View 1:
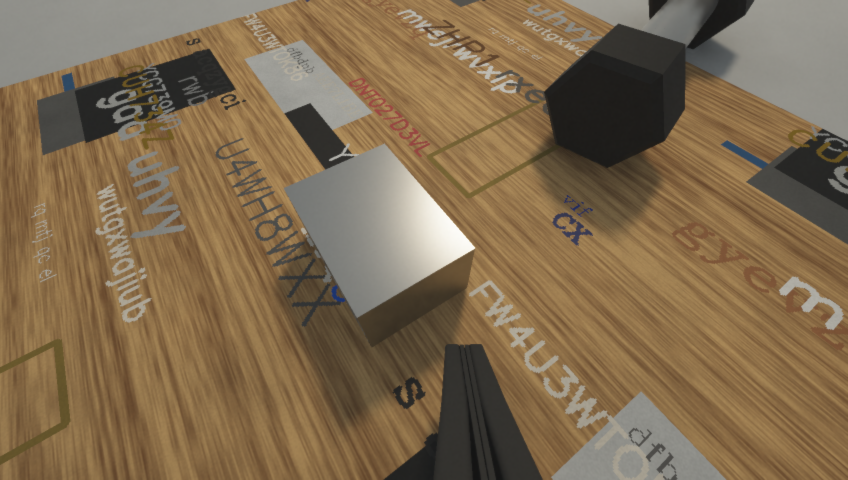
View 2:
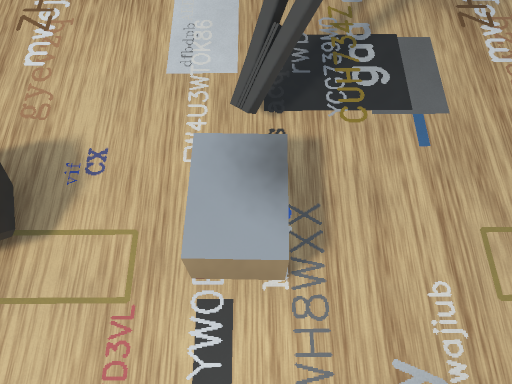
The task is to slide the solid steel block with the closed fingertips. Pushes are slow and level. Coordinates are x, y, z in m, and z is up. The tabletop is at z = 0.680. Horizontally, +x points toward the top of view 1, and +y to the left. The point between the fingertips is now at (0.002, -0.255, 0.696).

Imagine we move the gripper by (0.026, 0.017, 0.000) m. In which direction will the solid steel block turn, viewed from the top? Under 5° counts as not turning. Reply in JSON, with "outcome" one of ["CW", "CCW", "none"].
{"outcome": "none"}

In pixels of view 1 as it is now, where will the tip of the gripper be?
(408, 280)

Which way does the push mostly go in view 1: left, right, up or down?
up

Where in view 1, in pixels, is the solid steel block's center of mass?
(378, 239)
